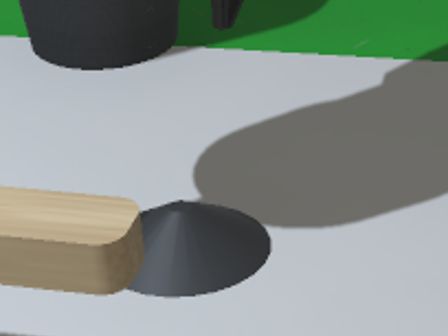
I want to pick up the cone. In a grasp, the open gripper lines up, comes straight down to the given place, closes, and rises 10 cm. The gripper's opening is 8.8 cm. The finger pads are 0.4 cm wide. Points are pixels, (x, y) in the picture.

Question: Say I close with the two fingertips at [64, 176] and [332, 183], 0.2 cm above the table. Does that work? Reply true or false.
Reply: false
